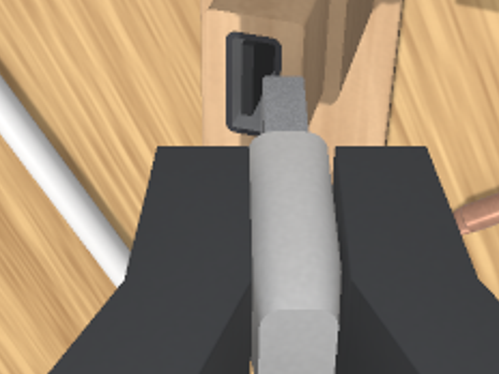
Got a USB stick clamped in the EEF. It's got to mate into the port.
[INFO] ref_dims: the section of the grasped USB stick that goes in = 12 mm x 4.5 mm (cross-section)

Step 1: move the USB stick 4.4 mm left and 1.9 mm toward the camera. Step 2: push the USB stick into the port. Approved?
No. Swing the USB stick's tail end 16° left and 7° away from the camera, pivoting on its tip. Then make that move, and push it straight in.

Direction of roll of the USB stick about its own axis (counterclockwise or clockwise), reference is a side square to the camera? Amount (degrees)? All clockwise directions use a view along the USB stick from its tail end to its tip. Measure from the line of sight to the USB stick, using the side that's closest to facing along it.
Clockwise, 5°
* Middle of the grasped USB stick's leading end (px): [281, 120]
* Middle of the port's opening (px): [252, 86]
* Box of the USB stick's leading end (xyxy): [260, 75, 303, 162]
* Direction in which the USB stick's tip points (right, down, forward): [0.00, -0.65, 0.76]
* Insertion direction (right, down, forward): [0.29, -0.64, 0.71]
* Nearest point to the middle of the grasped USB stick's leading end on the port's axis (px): [250, 91]
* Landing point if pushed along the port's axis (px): [283, 115]
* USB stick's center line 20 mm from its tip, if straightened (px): [229, 237]
